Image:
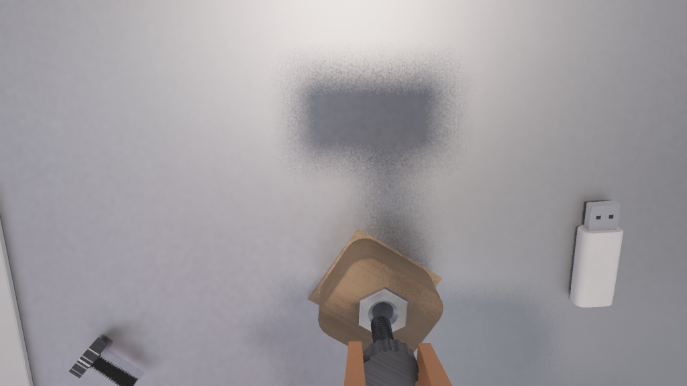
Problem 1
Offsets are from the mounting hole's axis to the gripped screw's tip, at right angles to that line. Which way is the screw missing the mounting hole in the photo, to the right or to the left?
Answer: It's missing it to the left.
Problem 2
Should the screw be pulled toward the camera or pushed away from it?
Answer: pushed
